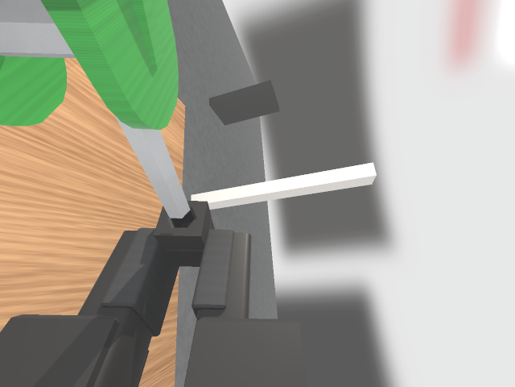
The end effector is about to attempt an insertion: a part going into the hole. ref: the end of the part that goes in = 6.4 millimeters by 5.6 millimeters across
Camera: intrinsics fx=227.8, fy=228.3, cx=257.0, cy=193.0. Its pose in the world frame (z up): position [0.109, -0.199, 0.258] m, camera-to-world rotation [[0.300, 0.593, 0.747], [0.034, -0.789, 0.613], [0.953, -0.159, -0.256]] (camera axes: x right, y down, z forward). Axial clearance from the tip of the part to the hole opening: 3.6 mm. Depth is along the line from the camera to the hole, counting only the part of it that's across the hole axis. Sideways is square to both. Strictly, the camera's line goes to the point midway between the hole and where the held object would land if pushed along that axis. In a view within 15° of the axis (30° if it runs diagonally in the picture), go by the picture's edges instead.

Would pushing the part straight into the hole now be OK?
Yes. It's lined up and straight, so push it straight in.
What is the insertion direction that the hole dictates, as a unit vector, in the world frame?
[0.95, 0.00, -0.32]
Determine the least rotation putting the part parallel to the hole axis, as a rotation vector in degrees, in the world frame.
[0, 0, 0]
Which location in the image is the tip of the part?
(178, 210)
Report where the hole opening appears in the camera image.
(181, 217)
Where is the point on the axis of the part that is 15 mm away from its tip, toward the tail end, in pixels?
(161, 171)
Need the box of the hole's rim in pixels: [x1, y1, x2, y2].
[170, 208, 193, 226]
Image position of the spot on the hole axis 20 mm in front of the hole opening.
(159, 167)
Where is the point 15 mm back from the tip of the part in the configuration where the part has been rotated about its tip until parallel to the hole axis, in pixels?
(161, 171)
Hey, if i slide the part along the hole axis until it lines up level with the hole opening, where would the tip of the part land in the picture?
(181, 217)
